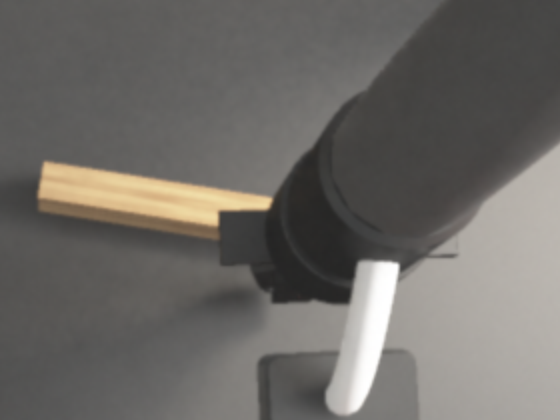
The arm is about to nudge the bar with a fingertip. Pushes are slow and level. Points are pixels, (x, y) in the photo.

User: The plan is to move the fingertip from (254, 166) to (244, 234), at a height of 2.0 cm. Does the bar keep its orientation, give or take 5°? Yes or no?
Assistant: No
